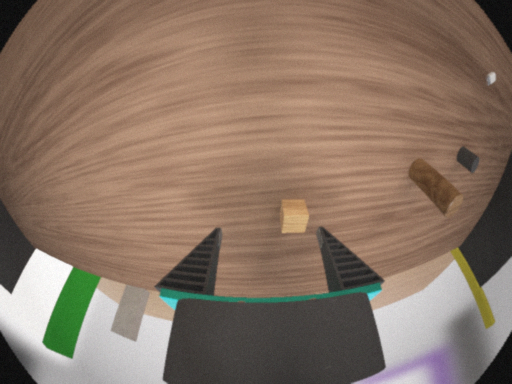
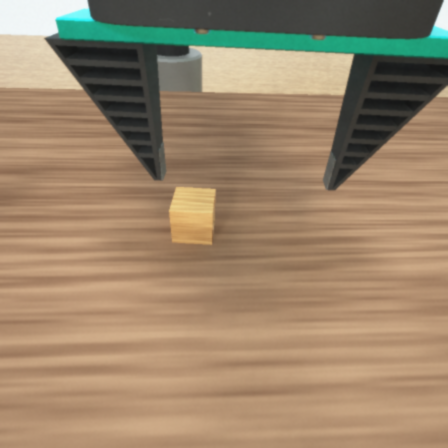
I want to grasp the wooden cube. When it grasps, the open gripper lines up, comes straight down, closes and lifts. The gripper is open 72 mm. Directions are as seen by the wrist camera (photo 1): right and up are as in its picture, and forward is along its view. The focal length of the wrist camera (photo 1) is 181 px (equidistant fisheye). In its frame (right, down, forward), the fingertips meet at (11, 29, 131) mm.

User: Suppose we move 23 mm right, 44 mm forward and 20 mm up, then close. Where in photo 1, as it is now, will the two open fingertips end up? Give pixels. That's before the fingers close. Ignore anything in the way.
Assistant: (253, 201) and (324, 201)

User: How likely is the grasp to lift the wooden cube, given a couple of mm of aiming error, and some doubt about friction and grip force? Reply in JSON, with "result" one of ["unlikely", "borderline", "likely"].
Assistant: {"result": "borderline"}

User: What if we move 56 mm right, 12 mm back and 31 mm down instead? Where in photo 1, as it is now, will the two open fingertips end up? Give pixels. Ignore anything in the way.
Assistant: (297, 275) and (377, 264)

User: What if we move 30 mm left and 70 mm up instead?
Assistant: (186, 140) and (278, 138)

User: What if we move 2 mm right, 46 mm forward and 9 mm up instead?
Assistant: (232, 212) and (303, 212)

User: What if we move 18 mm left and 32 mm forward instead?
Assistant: (209, 223) and (287, 223)

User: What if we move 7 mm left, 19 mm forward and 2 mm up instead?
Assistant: (218, 223) and (302, 223)

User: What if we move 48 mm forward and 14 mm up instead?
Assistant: (230, 206) and (301, 206)

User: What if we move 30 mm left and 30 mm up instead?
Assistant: (183, 190) and (278, 190)
